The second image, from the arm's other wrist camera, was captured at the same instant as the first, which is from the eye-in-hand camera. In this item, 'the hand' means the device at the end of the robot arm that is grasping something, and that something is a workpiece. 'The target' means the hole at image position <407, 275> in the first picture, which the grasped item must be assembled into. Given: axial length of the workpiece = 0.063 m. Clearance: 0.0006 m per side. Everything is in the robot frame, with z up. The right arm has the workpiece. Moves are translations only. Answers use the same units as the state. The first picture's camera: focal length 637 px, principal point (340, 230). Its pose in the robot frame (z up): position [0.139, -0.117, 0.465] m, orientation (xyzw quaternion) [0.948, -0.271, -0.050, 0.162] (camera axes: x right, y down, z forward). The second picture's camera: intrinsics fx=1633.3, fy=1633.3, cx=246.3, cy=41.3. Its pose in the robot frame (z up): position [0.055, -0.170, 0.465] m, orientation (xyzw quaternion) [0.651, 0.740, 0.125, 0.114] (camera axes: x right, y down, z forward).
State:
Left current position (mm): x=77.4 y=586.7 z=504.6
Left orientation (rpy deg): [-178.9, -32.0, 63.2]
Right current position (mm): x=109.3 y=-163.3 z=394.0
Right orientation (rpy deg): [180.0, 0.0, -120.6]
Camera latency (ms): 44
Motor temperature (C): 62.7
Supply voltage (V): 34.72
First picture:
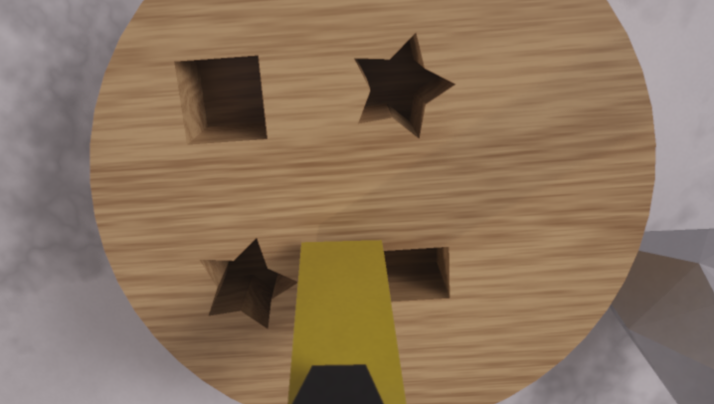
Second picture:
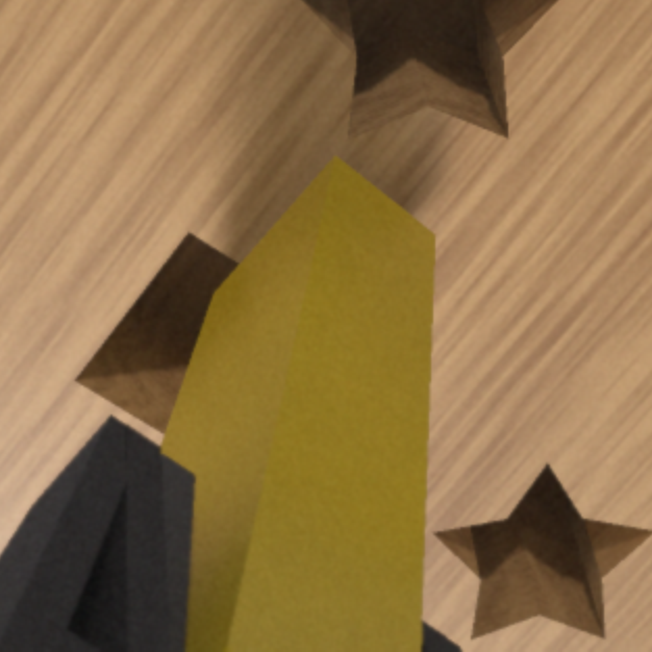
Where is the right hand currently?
x=109.3 y=-163.3 z=394.0
